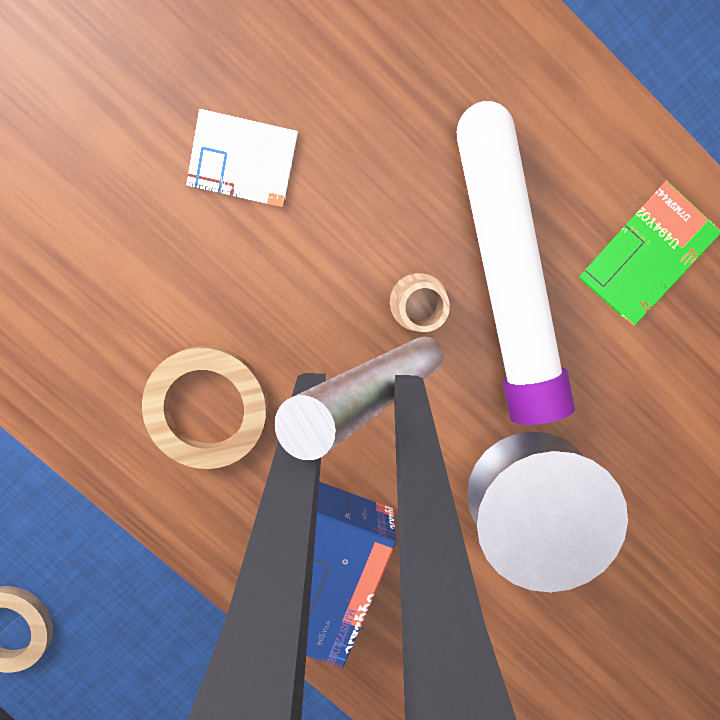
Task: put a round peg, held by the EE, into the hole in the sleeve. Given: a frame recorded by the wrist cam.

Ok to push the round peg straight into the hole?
Not yet. Swing the round peg's rear end 19 degrees right, pivoting on its tip. Move the round peg 14 mm up in the image. Then guide it straight in.
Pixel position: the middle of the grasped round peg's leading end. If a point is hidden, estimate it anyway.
[425, 355]
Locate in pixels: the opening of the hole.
[424, 307]
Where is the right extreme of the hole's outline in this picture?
[443, 307]
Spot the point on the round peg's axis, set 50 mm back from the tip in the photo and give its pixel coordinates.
[371, 387]
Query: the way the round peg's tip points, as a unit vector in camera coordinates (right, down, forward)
[0.35, -0.15, 0.92]
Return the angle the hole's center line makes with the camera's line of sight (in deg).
8 degrees
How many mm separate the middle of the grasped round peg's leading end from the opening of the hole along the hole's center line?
Unclear from nearly end-on: roughly 0 to 9 mm. A side view would settle it.
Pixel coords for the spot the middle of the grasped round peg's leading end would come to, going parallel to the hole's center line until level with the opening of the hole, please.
[424, 353]
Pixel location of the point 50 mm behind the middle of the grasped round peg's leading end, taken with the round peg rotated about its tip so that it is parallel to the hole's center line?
[447, 392]
